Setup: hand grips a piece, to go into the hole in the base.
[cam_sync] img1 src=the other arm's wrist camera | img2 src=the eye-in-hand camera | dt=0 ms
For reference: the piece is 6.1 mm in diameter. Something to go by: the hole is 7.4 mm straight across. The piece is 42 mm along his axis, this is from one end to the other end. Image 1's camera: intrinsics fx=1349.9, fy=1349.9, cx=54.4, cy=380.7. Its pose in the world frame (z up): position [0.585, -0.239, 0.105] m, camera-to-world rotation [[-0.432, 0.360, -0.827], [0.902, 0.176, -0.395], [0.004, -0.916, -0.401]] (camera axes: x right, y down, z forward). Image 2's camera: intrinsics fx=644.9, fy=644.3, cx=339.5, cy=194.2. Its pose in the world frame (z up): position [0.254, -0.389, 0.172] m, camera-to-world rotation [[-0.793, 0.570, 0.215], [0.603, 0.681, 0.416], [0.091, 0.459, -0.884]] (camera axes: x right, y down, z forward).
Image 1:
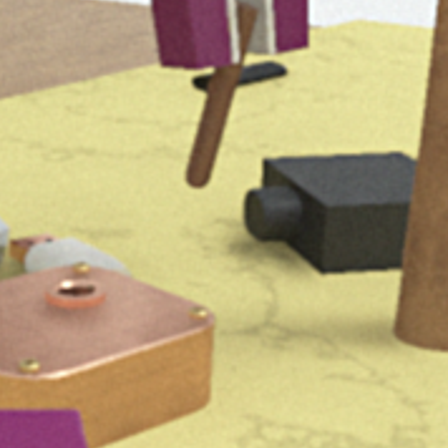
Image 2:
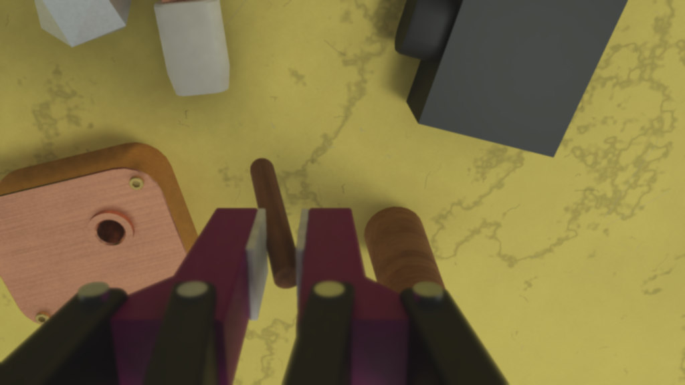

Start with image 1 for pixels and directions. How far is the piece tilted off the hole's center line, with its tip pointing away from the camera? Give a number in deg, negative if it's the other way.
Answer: +4
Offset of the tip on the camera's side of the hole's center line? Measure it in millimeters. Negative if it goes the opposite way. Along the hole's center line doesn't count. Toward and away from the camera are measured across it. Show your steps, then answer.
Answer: Image 1: tip at [194, 187], hole at [75, 289]
Image 2: tip at [260, 163], hole at [110, 232]
Let g be the gap along the axis, d the offset away from image 1's camera, and s the offset to the right in image 1
s ≈ 24.8 mm
In image 1 it looks 23.2 mm out along the axis: 0.94 g + 0.34 d - 0.02 s = 23.2
In image 2 it looks -29.4 mm out along the axis: 0.55 g - 0.84 d + 0.04 s = -29.4
Solving: g = 9.8 mm, d = 42.6 mm
=> -42.6
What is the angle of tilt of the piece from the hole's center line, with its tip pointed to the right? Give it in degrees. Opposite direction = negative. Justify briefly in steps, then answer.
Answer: Tip at [194, 187]
30 mm back along its center line: [230, 60]
If it were straight, that would be at [200, 54]
The difference has a component of 29.3 px to the right
At about 4.61 px/mm, that's 29.3 / 4.61 = 6.4 mm
Its tail end leans asin(6.4 / 30) = 12° that way, so its tip points to the left
=> -12
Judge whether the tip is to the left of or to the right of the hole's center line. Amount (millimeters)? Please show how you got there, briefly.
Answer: Tip at [194, 187], hole at [75, 289]
Gap along the axis ≈ 9.8 mm
Pushed straight in, it lands at [192, 229]
Its miss has a component of 114.8 px to the right
Scale that way ≈ 4.63 px/mm
Offset = 114.8 / 4.63 = 24.8 mm
=> right, 24.8 mm
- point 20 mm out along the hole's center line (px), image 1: [76, 193]
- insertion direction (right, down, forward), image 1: [0.00, 0.92, 0.40]
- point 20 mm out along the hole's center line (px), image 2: [92, 273]
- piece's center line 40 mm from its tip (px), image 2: [286, 271]
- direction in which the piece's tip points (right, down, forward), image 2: [-0.23, -0.60, 0.77]
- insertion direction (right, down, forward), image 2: [-0.09, -0.46, 0.88]
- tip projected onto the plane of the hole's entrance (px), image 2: [261, 148]
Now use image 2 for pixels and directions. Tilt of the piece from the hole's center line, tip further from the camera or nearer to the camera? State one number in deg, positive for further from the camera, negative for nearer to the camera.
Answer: -7
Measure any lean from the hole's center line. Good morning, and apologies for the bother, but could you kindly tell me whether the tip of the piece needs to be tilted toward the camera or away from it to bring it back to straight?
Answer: Away
